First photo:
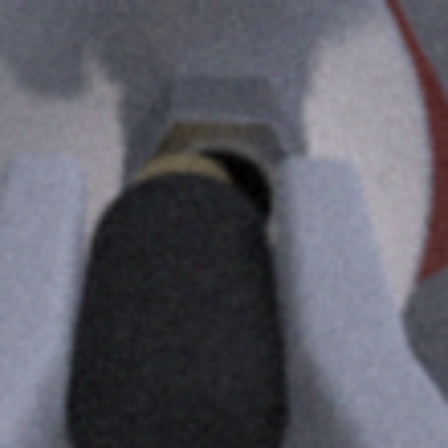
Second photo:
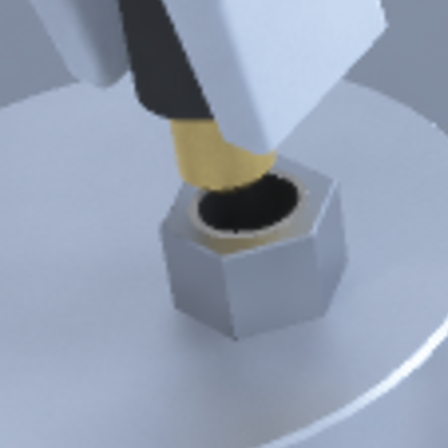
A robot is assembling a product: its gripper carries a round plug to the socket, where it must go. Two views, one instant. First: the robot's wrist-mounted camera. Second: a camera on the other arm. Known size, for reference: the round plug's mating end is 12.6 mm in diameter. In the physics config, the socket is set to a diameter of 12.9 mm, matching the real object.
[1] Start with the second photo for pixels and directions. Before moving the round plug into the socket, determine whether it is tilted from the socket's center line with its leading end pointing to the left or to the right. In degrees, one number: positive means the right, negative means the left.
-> 0
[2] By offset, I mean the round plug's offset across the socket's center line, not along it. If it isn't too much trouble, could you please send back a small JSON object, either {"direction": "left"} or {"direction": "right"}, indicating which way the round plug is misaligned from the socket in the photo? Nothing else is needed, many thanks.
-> {"direction": "left"}
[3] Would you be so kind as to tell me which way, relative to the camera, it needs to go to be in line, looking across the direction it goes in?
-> Toward the camera
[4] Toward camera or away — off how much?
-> 4.1 mm away from the camera.
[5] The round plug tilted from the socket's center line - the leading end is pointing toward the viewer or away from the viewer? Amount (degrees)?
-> 0 deg
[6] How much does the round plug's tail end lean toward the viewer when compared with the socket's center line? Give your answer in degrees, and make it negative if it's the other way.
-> 0
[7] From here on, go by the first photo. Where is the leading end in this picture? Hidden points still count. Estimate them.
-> (181, 199)
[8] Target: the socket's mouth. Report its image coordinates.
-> (218, 201)
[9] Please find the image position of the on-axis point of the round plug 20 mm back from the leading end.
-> (179, 289)
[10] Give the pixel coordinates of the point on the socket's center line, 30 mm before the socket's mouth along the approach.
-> (224, 346)
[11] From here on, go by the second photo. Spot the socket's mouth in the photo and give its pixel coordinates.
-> (248, 202)
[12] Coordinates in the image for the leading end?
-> (229, 173)
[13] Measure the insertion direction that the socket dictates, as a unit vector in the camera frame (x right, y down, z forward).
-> [0.19, 0.69, 0.69]
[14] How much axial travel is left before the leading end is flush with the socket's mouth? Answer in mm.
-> 2.1 mm
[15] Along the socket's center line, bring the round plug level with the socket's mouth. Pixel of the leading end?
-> (231, 187)
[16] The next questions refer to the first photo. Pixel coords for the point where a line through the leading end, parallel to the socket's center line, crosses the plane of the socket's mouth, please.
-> (181, 191)
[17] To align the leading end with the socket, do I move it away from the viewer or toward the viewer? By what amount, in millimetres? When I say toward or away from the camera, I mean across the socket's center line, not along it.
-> 1.4 mm away
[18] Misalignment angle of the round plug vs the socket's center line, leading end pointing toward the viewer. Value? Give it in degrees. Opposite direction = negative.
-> 0
